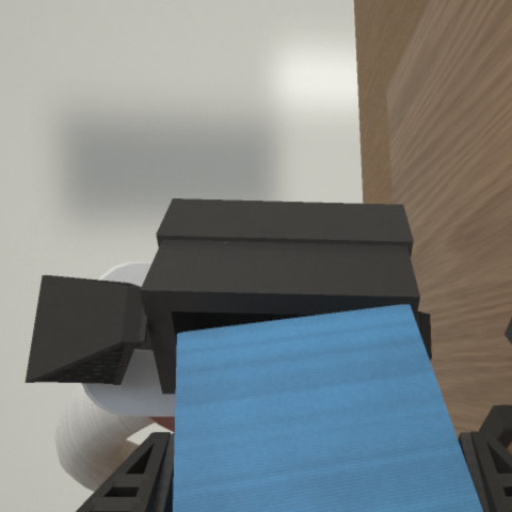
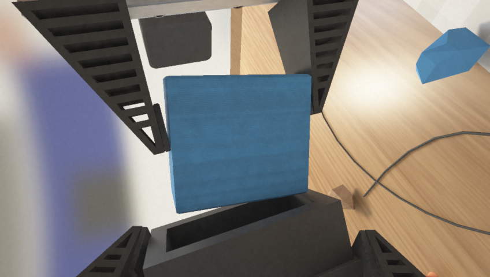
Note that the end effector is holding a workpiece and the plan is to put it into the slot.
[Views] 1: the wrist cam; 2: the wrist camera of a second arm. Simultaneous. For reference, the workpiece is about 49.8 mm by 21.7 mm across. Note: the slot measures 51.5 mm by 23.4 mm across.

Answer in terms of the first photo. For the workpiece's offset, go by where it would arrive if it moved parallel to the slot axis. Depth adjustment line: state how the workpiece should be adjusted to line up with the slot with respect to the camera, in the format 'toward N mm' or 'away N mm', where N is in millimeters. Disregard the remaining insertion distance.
away 8 mm
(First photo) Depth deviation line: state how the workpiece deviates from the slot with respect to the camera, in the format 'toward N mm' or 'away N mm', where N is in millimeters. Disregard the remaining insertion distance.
toward 8 mm
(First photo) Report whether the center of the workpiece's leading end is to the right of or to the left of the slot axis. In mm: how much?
Right, 4 mm
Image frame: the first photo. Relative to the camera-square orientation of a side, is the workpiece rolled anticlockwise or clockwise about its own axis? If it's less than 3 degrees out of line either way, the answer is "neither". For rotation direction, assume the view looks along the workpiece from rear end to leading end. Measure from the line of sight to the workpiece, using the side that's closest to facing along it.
Clockwise
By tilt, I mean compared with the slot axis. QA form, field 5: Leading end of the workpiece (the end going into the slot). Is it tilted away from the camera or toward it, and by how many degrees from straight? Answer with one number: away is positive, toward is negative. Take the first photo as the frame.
-12°
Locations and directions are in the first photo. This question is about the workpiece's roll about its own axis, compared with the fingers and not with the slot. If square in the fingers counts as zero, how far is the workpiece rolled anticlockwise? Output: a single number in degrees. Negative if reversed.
-1
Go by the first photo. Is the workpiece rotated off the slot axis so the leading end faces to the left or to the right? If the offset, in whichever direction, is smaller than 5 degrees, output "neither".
Left
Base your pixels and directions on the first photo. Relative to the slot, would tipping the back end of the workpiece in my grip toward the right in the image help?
No
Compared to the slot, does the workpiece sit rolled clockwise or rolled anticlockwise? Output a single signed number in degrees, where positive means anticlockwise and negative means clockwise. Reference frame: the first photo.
2
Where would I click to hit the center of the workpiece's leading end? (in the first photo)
(296, 343)
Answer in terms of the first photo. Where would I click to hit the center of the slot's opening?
(281, 349)
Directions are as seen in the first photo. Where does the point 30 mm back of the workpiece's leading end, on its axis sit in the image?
(317, 475)
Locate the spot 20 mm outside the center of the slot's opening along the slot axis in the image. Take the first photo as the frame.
(276, 416)
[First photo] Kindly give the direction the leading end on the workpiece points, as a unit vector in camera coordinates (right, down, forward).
[-0.16, -0.73, 0.67]
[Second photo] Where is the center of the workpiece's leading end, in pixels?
(238, 192)
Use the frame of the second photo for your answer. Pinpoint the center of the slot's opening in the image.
(237, 215)
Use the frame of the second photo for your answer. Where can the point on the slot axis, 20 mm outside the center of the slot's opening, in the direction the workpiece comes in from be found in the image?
(224, 163)
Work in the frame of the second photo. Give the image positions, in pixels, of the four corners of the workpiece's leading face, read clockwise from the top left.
(174, 192), (281, 177), (304, 193), (179, 214)
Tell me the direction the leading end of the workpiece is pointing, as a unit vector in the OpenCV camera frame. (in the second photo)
[0.02, 0.98, 0.21]
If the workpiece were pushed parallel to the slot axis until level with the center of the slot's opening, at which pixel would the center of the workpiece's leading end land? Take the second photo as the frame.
(241, 207)
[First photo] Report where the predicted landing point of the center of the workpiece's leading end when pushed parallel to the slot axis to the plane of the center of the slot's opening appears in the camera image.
(297, 324)
